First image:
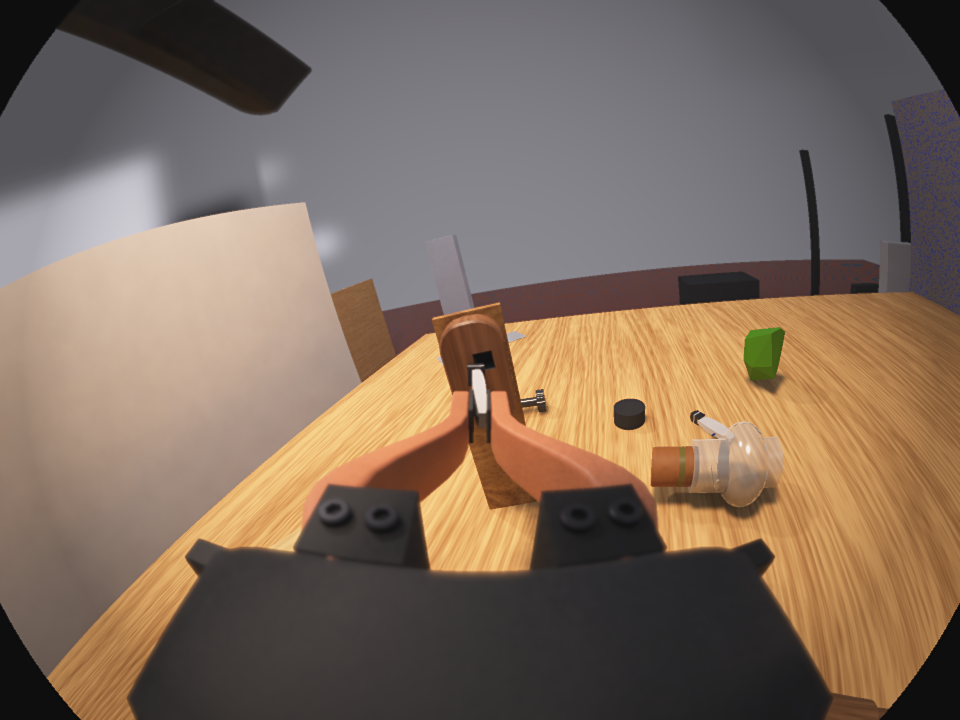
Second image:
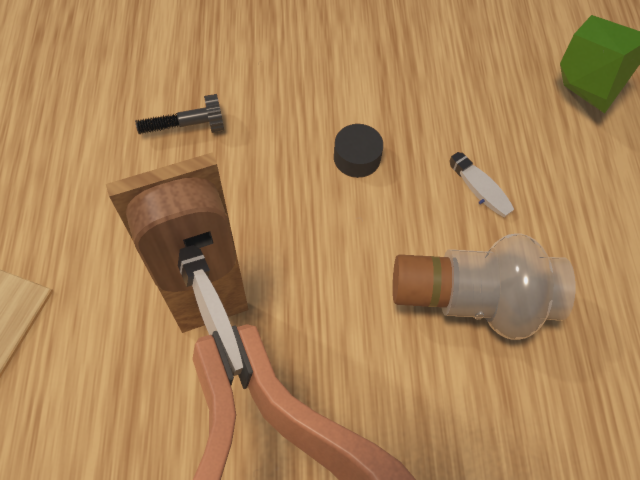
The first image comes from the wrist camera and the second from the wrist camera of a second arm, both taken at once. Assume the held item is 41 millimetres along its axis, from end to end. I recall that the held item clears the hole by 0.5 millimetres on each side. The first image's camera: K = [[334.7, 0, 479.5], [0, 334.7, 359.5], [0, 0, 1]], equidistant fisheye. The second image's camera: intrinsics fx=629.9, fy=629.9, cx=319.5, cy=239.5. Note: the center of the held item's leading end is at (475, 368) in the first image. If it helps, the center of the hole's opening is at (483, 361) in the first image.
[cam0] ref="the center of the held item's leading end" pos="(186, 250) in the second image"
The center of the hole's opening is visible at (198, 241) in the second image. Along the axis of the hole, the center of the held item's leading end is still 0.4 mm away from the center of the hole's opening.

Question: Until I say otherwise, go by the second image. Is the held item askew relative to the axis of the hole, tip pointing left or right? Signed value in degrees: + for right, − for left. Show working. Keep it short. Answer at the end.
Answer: Tip at (186, 250)
30 mm back along its center line: (222, 336)
If it were straight, that would be at (214, 338)
The difference has a component of 8.3 px right
At about 3.54 px/mm, that's 8.3 / 3.54 = 2.3 mm
Its rear end leans asin(2.3 / 30) = 4° that way, so its tip points left
Answer: -4
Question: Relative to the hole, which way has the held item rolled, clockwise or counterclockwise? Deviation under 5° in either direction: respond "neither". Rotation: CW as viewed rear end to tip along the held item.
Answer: Clockwise
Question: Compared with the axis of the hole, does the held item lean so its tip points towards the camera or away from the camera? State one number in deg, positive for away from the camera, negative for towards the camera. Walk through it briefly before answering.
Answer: Tip at (186, 250)
30 mm back along its center line: (222, 336)
If it were straight, that would be at (214, 338)
The difference has a component of 1.3 px away from the camera
At about 1.16 px/mm, that's 1.3 / 1.16 = 1.1 mm
Its rear end leans asin(1.1 / 30) = 2° that way, so its tip points towards the camera
Answer: -2
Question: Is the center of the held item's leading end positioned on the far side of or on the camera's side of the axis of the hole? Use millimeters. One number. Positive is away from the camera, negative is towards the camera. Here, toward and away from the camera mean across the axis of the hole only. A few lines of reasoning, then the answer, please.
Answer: The second image: tip at (186, 250), hole at (198, 241)
The first image: tip at (475, 368), hole at (483, 361)
Let g be the gap along the axis, d the offset away from the second image's camera, and s the offset to the right in the second image
s ≈ -4.4 mm
In the second image it looks 1.4 mm out along the axis: 0.88 g + 0.47 d + 0.01 s = 1.4
In the first image it looks 3.0 mm out along the axis: 0.36 g + 0.91 d - 0.21 s = 3.0
Solving: g = 0.5 mm, d = 2.1 mm
Answer: +2.1
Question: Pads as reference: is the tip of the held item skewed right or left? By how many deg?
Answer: Left, 4°
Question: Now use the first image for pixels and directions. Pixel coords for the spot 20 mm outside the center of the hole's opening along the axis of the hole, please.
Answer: (483, 380)
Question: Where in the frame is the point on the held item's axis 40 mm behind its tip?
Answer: (482, 418)
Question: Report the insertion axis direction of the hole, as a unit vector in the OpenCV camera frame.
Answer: [0.01, -0.36, 0.93]
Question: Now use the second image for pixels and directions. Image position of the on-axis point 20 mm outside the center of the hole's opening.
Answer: (218, 299)
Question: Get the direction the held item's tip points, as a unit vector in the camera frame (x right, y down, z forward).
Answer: [-0.43, -0.83, 0.36]
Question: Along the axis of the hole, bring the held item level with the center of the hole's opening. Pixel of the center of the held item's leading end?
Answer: (185, 249)
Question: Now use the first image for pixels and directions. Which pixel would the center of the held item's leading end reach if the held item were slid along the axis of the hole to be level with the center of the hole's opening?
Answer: (475, 368)
